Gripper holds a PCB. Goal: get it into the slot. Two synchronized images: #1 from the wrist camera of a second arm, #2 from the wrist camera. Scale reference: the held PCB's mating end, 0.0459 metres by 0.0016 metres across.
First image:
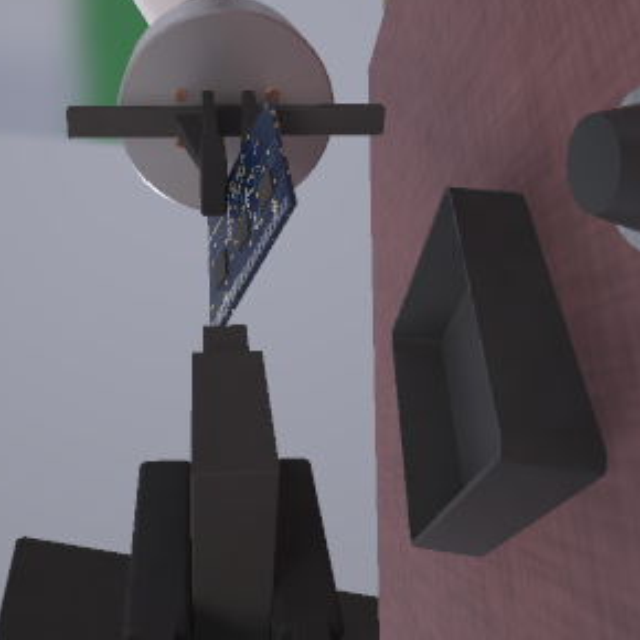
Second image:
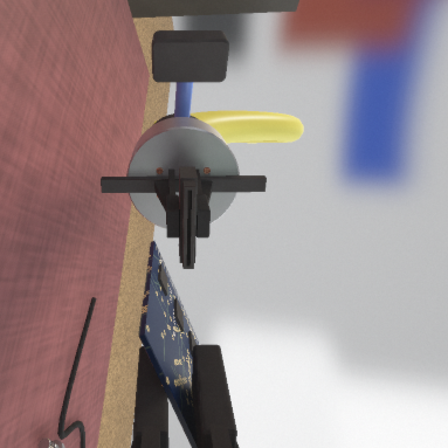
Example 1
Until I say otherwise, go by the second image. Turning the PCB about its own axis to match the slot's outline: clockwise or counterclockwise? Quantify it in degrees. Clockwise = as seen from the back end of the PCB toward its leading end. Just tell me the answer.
22 deg clockwise
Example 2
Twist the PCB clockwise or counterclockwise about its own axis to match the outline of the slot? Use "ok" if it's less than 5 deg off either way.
Clockwise
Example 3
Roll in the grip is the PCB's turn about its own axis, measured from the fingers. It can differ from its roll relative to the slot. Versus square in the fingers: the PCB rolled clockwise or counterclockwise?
Counterclockwise
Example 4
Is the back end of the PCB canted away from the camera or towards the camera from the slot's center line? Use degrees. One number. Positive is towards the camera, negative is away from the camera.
+9
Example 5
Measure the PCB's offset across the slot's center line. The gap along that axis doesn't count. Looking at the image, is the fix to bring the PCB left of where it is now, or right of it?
The fix is to bring it right.
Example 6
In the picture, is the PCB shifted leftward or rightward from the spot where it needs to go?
It's shifted leftward.
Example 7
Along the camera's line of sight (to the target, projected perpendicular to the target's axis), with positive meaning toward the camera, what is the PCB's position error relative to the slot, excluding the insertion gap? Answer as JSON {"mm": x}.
{"mm": 1.1}
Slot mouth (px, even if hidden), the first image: [222, 456]
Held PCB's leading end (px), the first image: [251, 277]
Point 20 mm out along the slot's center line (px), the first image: [218, 360]
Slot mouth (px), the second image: [189, 230]
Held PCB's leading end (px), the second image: [175, 292]
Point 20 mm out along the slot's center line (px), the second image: [192, 253]
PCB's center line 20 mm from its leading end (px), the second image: [176, 329]
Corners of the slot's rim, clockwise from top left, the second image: [187, 190], [191, 190], [190, 266], [186, 266]
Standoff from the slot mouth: 44.9 mm
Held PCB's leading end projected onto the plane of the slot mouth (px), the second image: [173, 229]
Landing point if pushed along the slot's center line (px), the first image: [276, 452]
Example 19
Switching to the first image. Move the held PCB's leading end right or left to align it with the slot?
Left
